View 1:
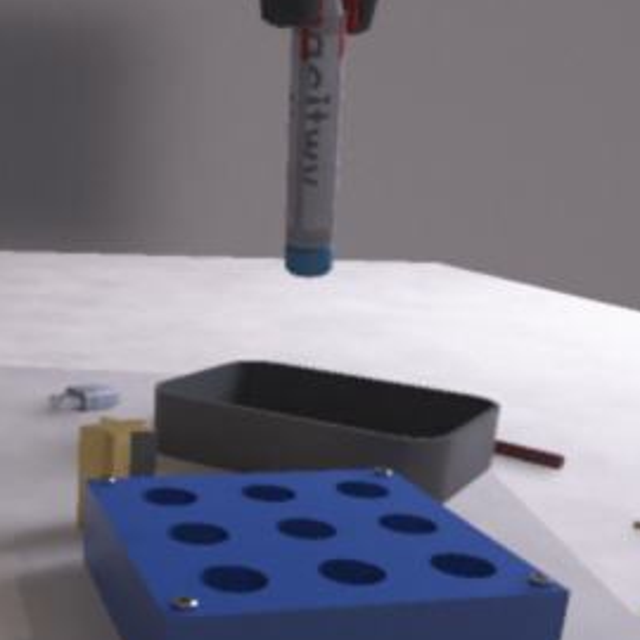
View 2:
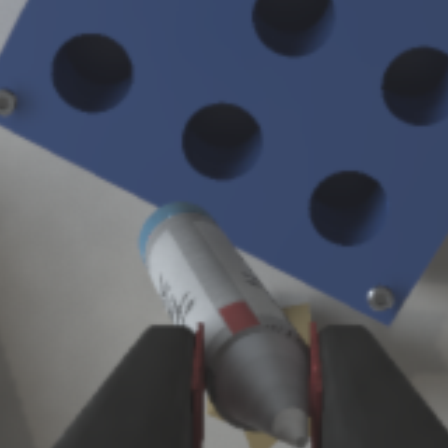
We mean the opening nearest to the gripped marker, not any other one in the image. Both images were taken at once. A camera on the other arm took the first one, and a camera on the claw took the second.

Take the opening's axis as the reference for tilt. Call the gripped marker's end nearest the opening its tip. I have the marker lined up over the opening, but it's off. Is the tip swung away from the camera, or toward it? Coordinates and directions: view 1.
Away from the camera.

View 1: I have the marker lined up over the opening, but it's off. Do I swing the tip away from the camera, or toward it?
Toward the camera.

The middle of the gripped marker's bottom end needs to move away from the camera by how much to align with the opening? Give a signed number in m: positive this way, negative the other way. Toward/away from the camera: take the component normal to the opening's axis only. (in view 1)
-0.0025

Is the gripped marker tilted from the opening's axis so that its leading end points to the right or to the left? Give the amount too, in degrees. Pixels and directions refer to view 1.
Right, 3°
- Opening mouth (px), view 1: (268, 493)
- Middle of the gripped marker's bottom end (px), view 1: (308, 271)
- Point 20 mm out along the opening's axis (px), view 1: (273, 430)
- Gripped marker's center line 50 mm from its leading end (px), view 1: (316, 86)
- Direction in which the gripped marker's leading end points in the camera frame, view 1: [0.02, 0.84, 0.55]
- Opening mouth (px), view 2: (222, 141)
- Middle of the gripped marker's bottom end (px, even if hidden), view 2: (178, 240)
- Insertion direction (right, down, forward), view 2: [0.00, -0.27, 0.96]
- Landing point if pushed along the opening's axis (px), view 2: (195, 128)
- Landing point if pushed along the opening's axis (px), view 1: (287, 492)

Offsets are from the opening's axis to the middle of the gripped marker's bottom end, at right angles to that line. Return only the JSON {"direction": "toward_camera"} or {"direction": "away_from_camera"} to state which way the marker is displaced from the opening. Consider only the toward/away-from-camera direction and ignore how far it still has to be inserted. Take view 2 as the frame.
{"direction": "toward_camera"}
